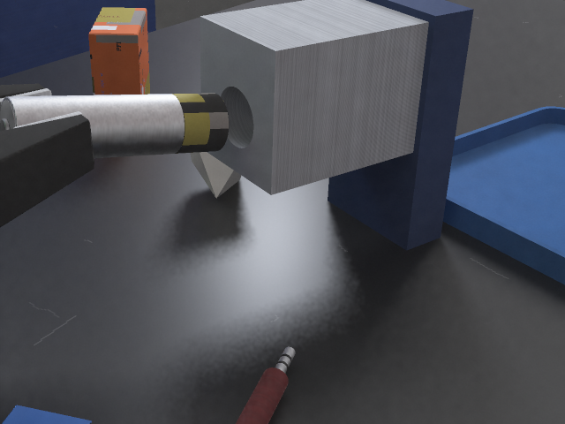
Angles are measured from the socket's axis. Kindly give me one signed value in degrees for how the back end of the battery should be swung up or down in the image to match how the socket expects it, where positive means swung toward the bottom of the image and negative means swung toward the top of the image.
+10°

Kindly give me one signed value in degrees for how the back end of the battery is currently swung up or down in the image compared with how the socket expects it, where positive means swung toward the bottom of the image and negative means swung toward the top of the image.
-10°

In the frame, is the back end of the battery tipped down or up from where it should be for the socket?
up

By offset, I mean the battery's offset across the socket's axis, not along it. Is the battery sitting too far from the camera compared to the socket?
No
